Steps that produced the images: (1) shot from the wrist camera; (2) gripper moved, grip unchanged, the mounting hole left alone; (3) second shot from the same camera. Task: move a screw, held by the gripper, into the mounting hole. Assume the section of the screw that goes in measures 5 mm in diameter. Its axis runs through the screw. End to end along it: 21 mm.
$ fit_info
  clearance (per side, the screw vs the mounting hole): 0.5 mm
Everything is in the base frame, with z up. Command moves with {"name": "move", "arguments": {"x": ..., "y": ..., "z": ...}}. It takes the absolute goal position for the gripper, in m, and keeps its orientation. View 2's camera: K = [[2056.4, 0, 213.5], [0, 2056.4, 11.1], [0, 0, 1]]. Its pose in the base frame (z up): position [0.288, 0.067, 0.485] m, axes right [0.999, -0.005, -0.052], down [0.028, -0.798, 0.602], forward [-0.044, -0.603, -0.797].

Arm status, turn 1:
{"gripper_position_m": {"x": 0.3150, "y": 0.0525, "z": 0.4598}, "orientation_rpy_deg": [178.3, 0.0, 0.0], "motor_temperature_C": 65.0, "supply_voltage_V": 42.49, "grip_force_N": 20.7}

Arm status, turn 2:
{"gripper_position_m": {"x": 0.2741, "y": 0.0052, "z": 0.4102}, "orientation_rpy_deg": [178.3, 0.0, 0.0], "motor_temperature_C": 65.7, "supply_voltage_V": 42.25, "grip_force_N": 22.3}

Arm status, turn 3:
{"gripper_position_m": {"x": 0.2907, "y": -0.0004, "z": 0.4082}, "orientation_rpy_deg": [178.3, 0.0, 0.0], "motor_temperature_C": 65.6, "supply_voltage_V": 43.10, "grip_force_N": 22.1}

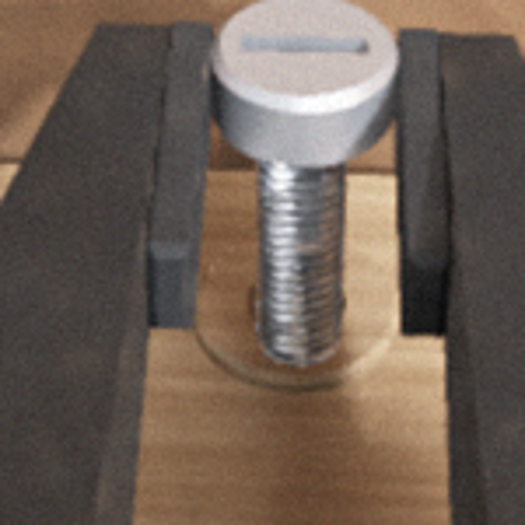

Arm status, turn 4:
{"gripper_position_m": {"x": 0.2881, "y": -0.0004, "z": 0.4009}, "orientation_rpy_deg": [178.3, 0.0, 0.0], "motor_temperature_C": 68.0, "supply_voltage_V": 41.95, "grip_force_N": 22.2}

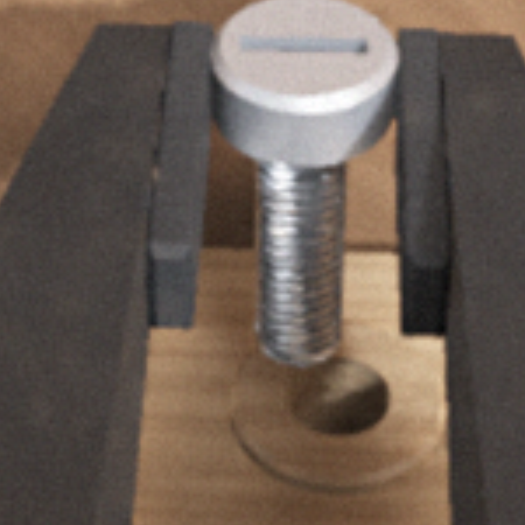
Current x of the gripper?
0.2881
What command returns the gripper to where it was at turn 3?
{"name": "move", "arguments": {"x": 0.2907, "y": -0.0004, "z": 0.4082}}
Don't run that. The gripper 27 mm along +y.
{"name": "move", "arguments": {"x": 0.2881, "y": 0.0266, "z": 0.4009}}
